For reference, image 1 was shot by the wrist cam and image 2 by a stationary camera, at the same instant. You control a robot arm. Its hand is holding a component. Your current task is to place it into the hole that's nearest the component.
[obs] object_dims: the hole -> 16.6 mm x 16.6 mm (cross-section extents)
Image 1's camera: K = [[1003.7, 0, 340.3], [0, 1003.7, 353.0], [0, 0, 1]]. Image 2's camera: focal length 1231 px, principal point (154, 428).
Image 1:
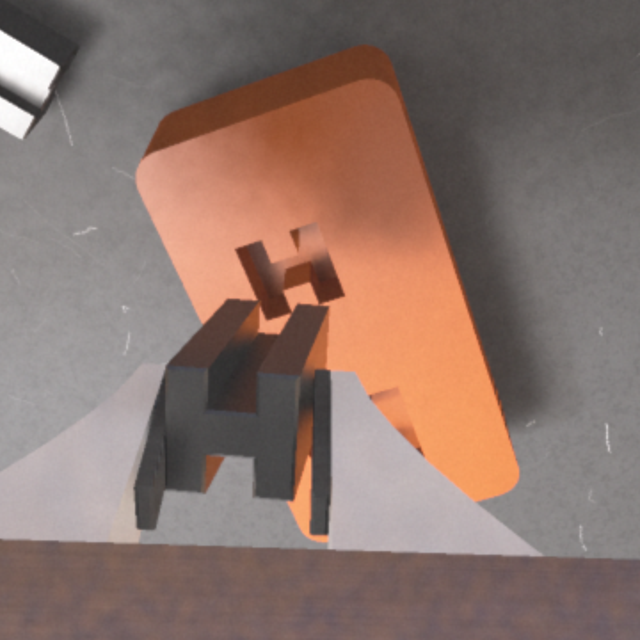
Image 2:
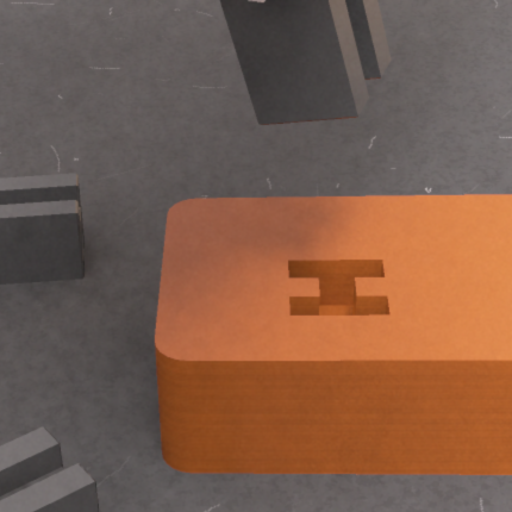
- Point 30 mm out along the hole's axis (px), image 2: (346, 128)
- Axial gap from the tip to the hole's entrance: 35.7 mm
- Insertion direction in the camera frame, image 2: [0.05, 0.75, 0.66]
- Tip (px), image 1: (276, 350)
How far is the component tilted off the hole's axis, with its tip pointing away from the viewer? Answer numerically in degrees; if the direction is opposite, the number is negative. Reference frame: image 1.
15
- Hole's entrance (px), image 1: (290, 272)
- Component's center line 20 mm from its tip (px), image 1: (257, 386)
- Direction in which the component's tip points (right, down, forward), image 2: [0.33, 0.73, 0.61]
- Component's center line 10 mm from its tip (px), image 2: (309, 34)
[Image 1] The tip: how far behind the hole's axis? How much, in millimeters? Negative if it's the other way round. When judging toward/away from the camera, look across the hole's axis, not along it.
-3.2
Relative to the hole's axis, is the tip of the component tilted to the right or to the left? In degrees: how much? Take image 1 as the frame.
7 degrees right
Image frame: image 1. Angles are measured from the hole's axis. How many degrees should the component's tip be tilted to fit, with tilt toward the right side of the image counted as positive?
-7°
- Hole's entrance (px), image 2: (337, 286)
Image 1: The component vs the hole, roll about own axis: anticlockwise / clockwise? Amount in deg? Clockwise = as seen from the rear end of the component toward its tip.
22 degrees clockwise
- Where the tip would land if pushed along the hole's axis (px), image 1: (285, 257)
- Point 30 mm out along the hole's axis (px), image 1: (284, 350)
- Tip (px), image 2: (325, 94)
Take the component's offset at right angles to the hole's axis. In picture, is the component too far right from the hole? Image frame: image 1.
No
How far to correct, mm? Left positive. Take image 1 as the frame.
-1.3 mm
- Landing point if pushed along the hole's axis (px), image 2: (317, 286)
